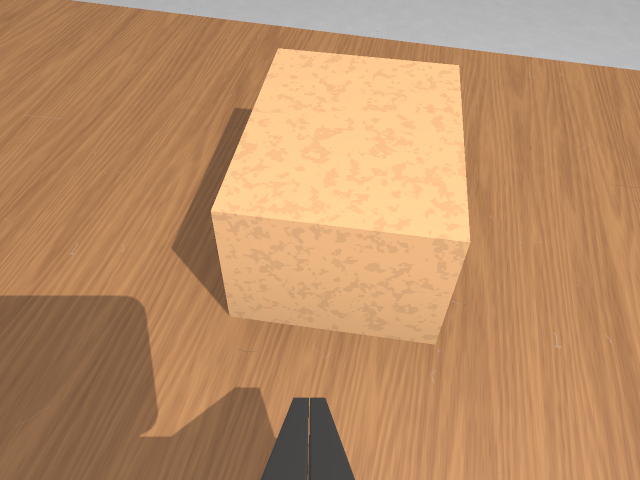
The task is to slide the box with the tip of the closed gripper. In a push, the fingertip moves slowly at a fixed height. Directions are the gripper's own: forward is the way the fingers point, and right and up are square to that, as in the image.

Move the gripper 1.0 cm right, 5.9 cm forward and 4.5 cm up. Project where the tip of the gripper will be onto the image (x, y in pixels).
(340, 216)

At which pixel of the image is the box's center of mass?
(350, 184)

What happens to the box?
It slides along with almost no turn.
